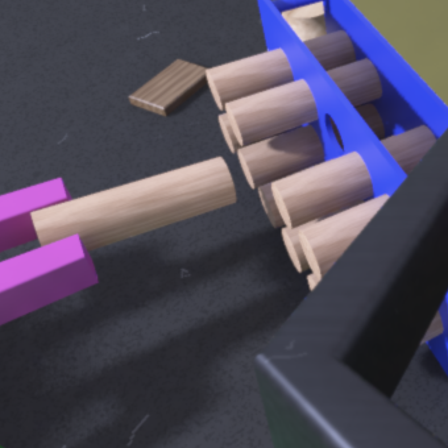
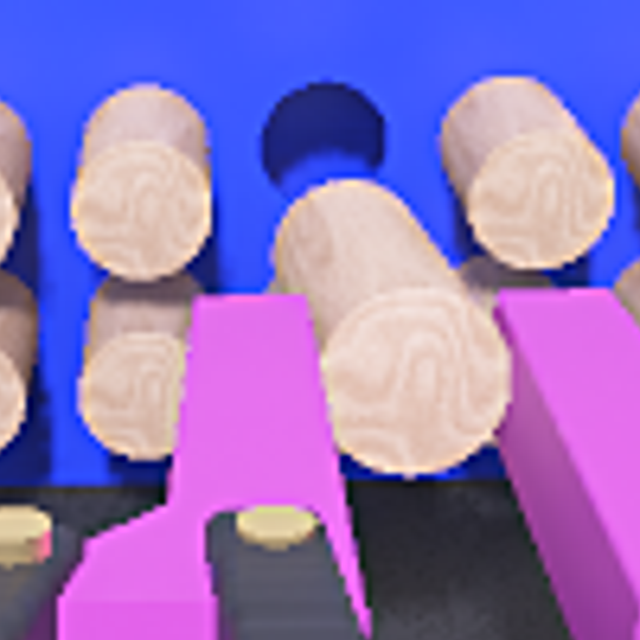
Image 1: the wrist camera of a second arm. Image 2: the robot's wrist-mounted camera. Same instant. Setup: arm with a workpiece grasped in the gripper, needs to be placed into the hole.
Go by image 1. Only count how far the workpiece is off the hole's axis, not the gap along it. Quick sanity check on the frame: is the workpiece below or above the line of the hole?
Below

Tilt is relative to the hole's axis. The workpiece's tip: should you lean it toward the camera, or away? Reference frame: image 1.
toward

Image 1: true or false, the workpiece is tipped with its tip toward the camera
false

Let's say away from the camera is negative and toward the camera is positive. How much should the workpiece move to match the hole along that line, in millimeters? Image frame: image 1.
+1.7 mm

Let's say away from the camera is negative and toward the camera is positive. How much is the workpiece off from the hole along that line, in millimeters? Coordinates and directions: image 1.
-1.7 mm
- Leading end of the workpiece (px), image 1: (227, 179)
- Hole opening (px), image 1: (334, 134)
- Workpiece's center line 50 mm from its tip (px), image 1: (44, 237)
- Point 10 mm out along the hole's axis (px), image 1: (305, 145)
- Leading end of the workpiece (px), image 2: (346, 254)
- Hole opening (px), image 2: (323, 146)
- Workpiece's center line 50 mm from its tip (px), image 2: (411, 379)
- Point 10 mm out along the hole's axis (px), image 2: (329, 167)
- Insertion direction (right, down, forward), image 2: [0.05, -0.44, 0.90]
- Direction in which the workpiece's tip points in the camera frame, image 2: [0.03, -0.35, 0.94]
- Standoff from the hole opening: 36.1 mm
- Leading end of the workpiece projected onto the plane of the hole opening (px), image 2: (323, 166)
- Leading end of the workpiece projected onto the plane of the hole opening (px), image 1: (334, 140)
